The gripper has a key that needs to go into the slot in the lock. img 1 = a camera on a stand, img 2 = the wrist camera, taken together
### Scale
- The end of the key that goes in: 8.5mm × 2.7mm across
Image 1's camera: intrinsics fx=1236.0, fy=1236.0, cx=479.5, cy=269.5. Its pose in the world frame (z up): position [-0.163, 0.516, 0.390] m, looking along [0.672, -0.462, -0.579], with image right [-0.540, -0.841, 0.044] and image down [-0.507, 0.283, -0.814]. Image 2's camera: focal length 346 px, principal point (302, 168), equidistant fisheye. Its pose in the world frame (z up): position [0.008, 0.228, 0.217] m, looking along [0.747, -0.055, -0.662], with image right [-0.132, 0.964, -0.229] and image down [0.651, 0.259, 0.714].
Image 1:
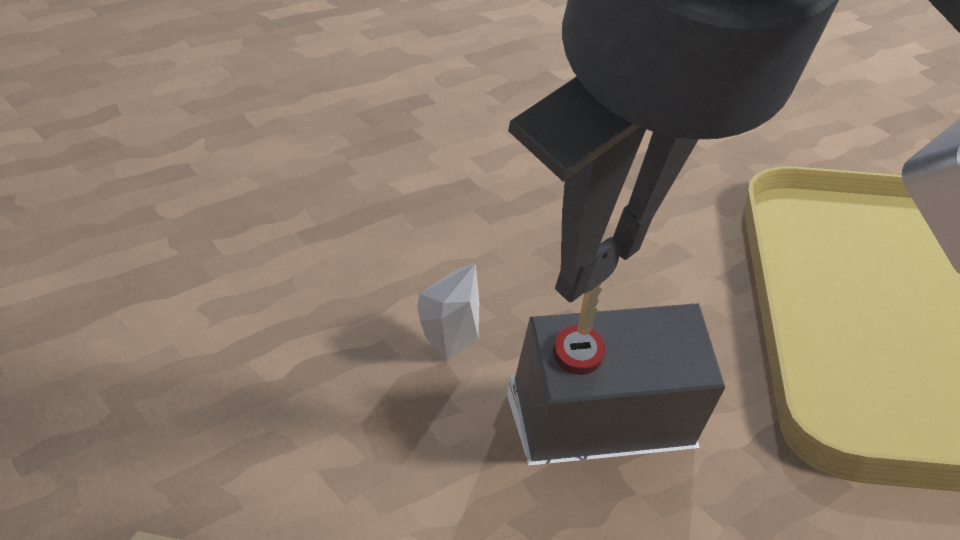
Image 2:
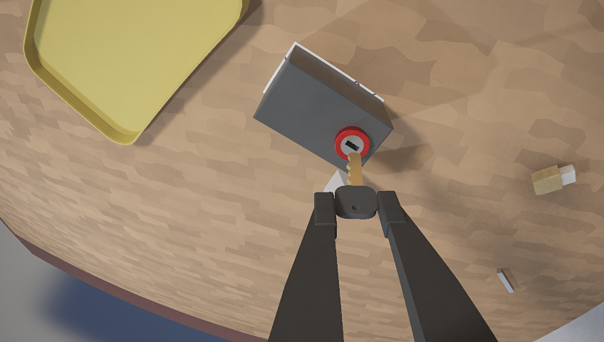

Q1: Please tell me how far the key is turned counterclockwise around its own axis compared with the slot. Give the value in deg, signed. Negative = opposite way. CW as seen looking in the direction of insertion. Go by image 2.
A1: 33.9
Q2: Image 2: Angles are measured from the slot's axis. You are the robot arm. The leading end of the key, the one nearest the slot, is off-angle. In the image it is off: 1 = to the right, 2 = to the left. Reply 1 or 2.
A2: 1
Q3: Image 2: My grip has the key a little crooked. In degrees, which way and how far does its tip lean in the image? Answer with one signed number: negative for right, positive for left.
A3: -3.2°
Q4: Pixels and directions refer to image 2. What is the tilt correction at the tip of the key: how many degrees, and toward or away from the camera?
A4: 5.3° away from the camera
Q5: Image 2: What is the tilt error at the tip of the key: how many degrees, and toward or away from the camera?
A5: 5.3° toward the camera
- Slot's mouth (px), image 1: (580, 346)
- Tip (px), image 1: (585, 332)
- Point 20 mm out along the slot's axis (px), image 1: (588, 320)
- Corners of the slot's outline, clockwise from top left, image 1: (569, 343), (589, 341), (591, 348), (570, 350)
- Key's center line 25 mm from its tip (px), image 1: (592, 294)
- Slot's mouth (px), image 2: (352, 145)
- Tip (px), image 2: (353, 153)
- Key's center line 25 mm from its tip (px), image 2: (354, 179)
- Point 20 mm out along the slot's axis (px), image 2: (354, 161)
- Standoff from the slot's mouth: 11 mm
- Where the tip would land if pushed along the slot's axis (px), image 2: (351, 145)
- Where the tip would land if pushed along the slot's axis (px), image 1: (580, 345)
